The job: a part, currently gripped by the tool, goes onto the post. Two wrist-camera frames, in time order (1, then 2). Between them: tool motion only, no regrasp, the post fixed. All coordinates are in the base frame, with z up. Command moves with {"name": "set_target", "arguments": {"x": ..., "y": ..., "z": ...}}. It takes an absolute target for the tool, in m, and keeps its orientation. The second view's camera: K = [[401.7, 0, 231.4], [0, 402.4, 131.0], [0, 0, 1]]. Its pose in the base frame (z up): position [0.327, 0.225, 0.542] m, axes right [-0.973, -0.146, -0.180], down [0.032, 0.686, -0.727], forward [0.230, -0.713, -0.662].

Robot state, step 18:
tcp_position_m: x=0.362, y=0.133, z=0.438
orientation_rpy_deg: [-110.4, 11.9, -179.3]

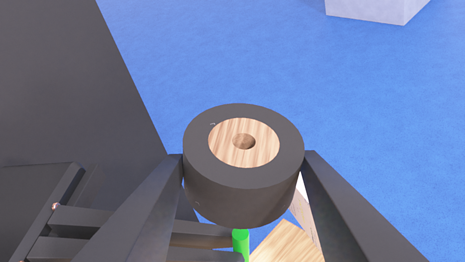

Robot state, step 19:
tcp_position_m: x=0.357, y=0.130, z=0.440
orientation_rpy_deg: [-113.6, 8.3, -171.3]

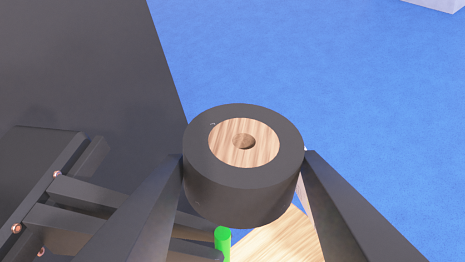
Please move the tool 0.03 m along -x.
{"name": "set_target", "arguments": {"x": 0.327, "y": 0.130, "z": 0.440}}
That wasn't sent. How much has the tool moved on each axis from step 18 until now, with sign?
x=-0.005, y=-0.003, z=0.002
